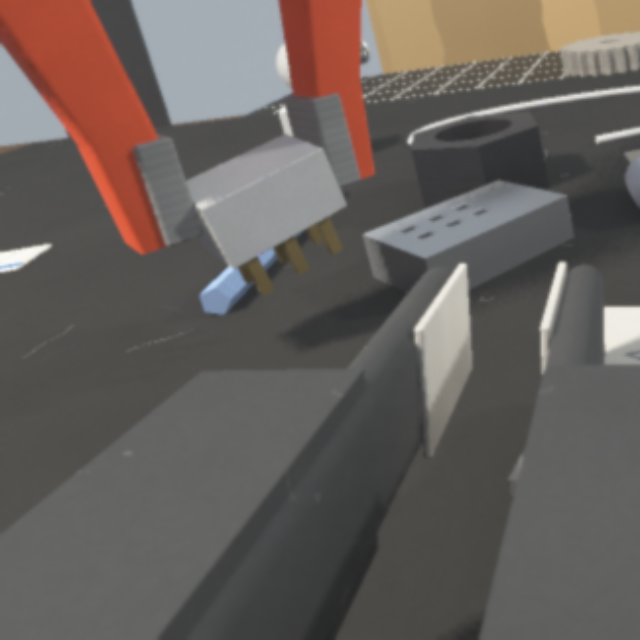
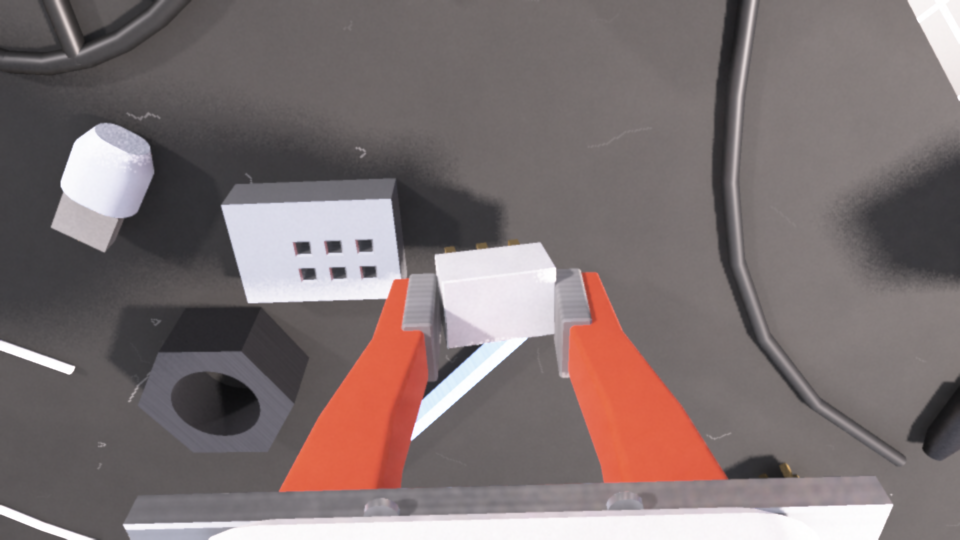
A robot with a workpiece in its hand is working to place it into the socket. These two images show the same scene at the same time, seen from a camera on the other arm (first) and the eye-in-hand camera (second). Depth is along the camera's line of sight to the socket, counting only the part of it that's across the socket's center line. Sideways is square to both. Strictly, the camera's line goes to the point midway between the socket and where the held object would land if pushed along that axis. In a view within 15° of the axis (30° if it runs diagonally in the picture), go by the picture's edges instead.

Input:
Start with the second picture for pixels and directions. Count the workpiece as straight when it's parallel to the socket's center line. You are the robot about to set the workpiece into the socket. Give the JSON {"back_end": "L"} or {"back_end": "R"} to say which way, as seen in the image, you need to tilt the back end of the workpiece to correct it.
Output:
{"back_end": "L"}

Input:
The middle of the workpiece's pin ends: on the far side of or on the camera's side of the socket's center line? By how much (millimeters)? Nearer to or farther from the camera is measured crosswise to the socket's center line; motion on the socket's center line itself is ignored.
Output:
camera's side, 9.6 mm

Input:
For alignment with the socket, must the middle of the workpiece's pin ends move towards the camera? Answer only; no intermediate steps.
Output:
no

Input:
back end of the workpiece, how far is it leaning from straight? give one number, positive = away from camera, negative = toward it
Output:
-8°
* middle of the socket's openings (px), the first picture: (444, 219)
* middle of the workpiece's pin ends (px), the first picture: (294, 264)
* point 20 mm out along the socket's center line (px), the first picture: (427, 143)
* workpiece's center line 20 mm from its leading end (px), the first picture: (256, 186)
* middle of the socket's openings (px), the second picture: (336, 261)
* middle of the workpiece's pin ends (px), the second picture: (482, 261)
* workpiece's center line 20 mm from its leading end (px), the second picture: (497, 299)
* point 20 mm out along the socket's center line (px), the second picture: (321, 306)
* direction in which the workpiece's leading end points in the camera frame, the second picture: [-0.17, -0.44, 0.88]
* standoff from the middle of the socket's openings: 4.0 mm
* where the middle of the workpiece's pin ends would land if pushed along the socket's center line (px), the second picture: (482, 253)
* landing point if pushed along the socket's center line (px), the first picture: (299, 281)
